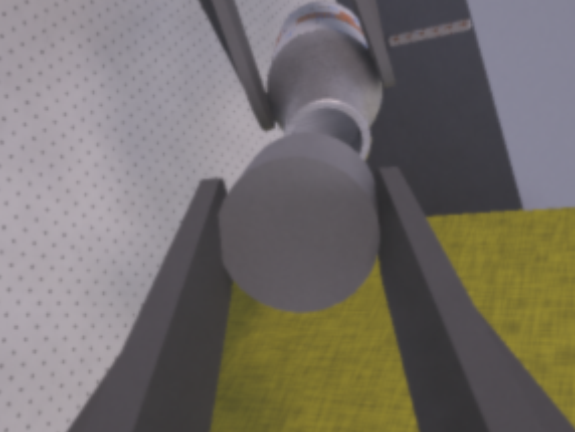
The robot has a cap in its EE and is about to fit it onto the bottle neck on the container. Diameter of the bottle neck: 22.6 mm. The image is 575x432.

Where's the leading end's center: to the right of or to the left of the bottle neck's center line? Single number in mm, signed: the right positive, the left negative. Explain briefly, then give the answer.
Leading end at (308, 199), bottle neck at (326, 142)
Gap along the axis ≈ 39.5 mm
Pushed straight on, it lands at (309, 136)
Its miss has a component of 17.3 px to the left
Scale that way ≈ 3.89 px/mm
Offset = 17.3 / 3.89 = 4.4 mm
So: -4.4

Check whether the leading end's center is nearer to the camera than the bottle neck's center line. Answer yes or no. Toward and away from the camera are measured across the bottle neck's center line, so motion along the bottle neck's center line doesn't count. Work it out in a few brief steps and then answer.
Leading end at (308, 199), bottle neck at (326, 142)
Gap along the axis ≈ 39.5 mm
Pushed straight on, it lands at (309, 136)
Its miss has a component of 6.8 px nearer to the camera
Scale that way ≈ 3.67 px/mm
Offset = 6.8 / 3.67 = 1.9 mm
So: yes

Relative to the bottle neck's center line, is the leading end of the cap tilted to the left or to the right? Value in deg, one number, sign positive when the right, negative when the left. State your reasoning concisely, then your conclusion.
Leading end at (308, 199)
20 mm back along its center line: (298, 231)
If it were straight, that would be at (307, 247)
The difference has a component of 8.1 px to the left
At about 5.77 px/mm, that's 8.1 / 5.77 = 1.4 mm
Its tail end leans asin(1.4 / 20) = 4° that way, so its leading end points to the right
So: 4

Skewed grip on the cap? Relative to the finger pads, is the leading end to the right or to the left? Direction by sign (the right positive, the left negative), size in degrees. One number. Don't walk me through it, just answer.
6

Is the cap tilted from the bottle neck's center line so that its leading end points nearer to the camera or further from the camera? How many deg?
further, 9°

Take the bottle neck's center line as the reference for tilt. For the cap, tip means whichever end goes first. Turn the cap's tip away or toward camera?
toward

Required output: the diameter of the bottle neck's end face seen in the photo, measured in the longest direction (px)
84 px

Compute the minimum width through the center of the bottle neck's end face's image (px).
79 px

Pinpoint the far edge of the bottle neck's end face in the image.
(327, 181)

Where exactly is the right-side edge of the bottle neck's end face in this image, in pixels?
(368, 141)

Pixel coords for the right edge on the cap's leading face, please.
(377, 199)

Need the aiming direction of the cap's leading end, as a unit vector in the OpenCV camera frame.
[0.09, -0.24, 0.97]

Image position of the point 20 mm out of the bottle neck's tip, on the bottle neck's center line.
(328, 171)

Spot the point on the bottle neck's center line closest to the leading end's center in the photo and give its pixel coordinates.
(330, 207)
